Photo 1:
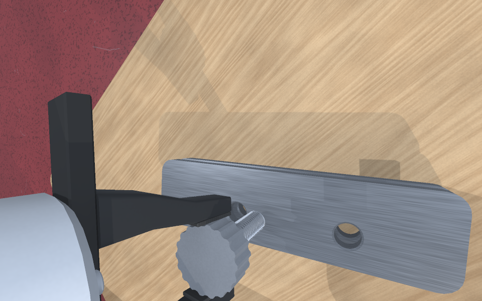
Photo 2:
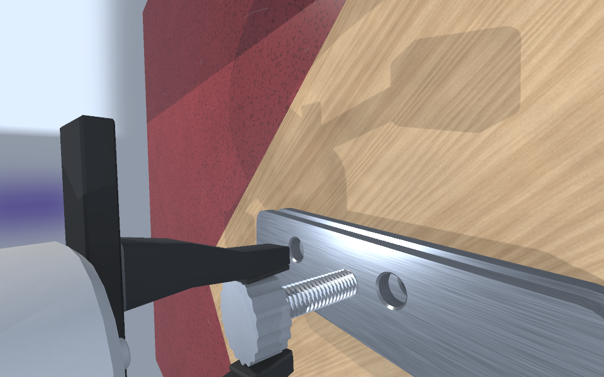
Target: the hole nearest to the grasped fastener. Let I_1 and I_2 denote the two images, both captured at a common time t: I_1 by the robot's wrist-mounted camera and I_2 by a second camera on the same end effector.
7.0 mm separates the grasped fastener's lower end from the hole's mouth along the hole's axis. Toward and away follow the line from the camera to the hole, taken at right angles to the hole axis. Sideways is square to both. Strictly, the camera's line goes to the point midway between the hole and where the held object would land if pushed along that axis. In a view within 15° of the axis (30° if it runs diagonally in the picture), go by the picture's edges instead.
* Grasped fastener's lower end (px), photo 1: [256, 220]
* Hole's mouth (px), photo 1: [236, 213]
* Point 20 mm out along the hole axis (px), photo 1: [220, 222]
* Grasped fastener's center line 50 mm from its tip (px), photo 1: [207, 258]
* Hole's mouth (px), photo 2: [390, 290]
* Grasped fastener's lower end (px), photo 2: [348, 282]
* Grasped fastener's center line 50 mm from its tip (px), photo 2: [242, 316]
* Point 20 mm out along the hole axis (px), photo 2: [356, 304]
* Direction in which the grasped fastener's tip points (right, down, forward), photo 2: [0.80, -0.04, 0.60]
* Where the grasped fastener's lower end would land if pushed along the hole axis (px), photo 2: [359, 278]
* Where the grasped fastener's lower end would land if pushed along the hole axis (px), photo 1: [260, 217]
